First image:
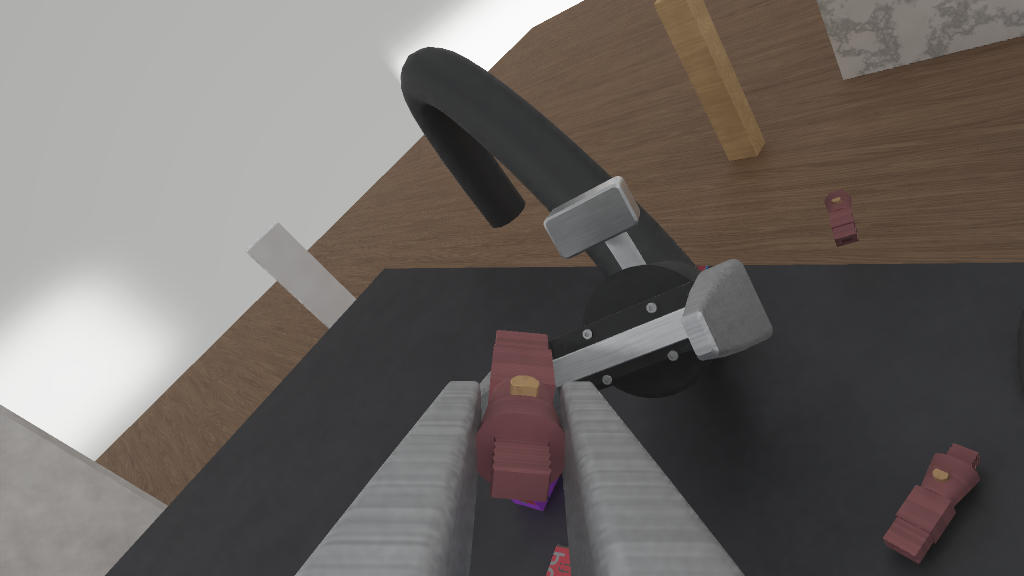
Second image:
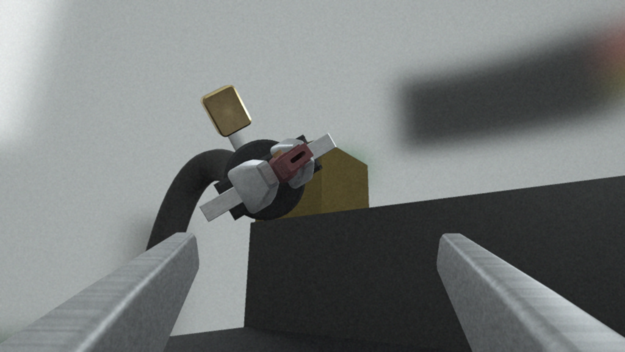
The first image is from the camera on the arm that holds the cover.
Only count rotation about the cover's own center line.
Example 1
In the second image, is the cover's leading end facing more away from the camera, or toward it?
toward
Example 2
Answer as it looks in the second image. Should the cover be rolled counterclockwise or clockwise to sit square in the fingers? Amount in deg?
clockwise, 5.4°
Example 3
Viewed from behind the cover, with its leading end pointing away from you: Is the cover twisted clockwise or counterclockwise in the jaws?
clockwise
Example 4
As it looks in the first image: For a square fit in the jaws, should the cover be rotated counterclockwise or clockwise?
counterclockwise
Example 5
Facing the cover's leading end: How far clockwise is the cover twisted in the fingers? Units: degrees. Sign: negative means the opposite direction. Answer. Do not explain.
-5.4
